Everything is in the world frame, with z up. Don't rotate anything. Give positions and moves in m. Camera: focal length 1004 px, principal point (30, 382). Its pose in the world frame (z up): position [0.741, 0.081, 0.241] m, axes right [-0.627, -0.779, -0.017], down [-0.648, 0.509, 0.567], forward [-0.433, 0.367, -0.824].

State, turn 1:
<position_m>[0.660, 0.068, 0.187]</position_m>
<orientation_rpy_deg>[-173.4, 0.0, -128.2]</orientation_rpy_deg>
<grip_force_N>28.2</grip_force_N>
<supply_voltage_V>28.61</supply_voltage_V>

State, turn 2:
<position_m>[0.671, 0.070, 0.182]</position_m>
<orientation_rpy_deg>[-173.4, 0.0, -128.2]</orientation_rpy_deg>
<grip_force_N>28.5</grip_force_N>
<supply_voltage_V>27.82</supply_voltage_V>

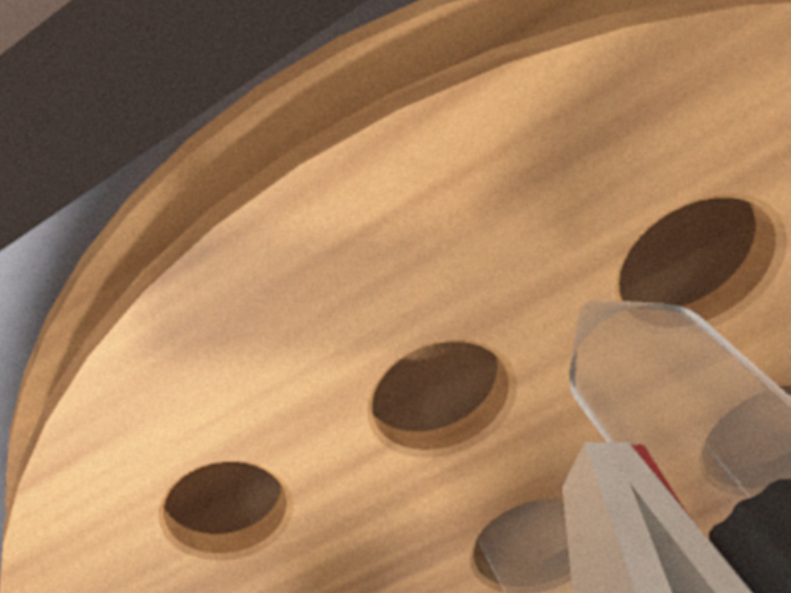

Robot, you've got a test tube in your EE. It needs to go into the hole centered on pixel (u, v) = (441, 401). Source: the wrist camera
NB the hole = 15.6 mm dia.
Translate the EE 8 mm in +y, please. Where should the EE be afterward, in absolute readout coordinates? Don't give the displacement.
[0.671, 0.078, 0.182]
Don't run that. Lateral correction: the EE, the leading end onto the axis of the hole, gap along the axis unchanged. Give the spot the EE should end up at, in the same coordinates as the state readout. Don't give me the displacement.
[0.663, 0.087, 0.182]
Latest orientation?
[-173.4, 0.0, -128.2]
